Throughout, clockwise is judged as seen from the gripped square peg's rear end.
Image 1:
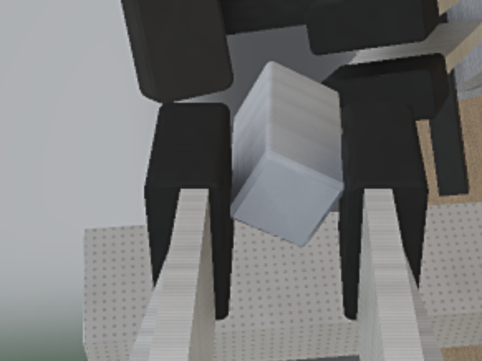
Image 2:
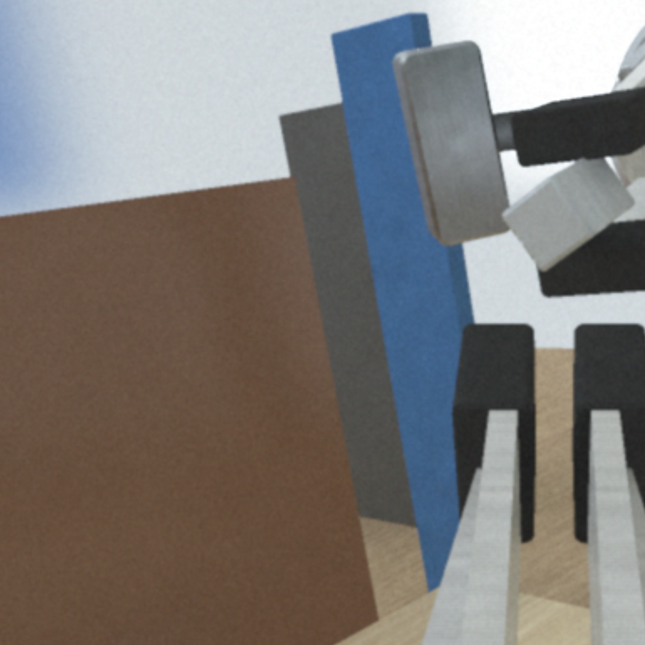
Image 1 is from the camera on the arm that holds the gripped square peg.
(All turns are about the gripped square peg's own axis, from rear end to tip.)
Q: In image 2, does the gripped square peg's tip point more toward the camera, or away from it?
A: toward
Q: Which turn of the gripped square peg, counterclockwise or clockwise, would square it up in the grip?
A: counterclockwise
